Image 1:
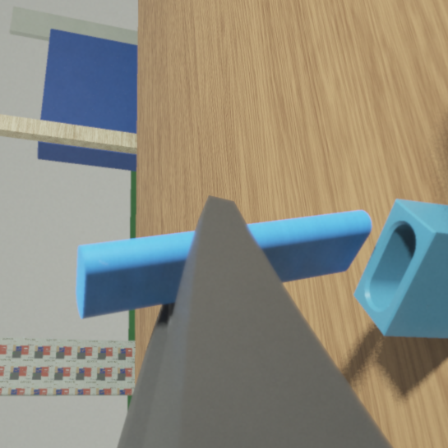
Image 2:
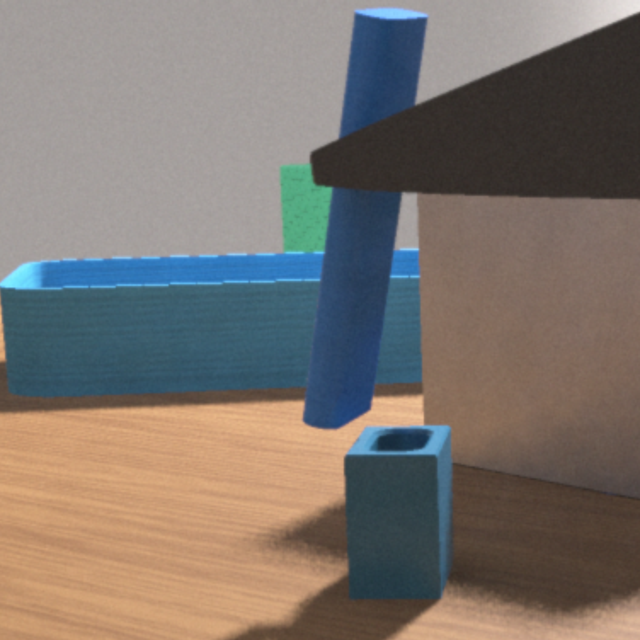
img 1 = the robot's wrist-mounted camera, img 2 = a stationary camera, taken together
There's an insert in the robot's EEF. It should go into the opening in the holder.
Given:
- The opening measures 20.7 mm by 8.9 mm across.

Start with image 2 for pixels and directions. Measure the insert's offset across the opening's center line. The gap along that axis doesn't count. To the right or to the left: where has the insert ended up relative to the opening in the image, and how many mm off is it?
To the left, 10.0 mm
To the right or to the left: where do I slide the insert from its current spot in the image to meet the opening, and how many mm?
To the right, 10.0 mm
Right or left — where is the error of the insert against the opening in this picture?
Left
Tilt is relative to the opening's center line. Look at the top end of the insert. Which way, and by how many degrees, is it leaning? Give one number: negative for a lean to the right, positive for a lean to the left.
-10°
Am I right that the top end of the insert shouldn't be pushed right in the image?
Yes
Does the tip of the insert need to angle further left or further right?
Further right
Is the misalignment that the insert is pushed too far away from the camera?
Yes
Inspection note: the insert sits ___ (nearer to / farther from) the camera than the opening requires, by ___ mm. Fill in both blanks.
Farther from, 1.3 mm
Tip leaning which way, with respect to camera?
Away from the camera.
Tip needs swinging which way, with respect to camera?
Toward the camera.
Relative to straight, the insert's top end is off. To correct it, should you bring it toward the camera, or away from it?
away
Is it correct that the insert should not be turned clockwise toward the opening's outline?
Yes
